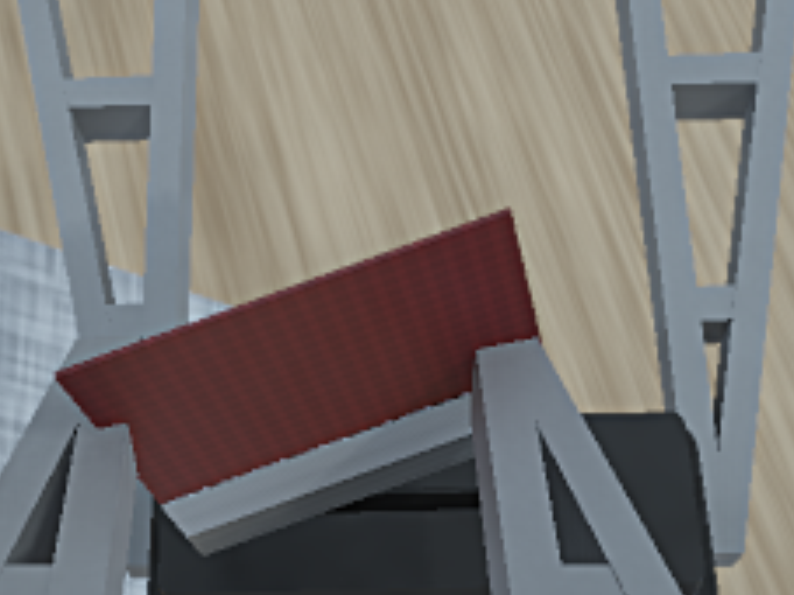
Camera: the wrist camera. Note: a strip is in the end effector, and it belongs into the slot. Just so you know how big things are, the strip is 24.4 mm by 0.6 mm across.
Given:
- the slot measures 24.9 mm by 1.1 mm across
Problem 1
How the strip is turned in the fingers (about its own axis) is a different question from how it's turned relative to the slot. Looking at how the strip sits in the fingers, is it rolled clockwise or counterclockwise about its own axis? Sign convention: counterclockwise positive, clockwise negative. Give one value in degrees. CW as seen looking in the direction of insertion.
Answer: 16

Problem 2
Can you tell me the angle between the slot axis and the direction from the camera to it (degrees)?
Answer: 18

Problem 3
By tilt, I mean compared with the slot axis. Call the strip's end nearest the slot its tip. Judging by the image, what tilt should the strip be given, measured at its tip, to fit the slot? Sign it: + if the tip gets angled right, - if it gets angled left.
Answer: -7°

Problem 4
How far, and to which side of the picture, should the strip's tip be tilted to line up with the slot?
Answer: 7° to the left

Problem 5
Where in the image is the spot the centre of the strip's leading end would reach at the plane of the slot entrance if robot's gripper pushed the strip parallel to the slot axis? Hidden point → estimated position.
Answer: [382, 501]

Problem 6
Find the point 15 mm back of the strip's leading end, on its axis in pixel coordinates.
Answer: [337, 400]

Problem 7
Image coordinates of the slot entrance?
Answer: [425, 500]

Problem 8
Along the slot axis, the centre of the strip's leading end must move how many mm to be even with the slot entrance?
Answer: 2.9 mm

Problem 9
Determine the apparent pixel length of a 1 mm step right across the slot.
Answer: 15.3

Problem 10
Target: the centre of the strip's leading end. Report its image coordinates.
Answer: [381, 486]

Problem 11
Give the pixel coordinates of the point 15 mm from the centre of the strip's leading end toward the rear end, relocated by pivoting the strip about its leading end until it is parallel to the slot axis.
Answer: [371, 399]

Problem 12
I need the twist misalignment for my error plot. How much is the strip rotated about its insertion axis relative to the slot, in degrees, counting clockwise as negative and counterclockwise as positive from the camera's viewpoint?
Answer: 16°

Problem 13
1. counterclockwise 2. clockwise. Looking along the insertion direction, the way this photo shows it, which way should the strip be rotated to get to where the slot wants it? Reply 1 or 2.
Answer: 2

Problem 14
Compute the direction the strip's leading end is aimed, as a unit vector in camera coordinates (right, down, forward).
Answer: [0.20, 0.60, 0.78]

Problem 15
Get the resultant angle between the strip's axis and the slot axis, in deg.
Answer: 7
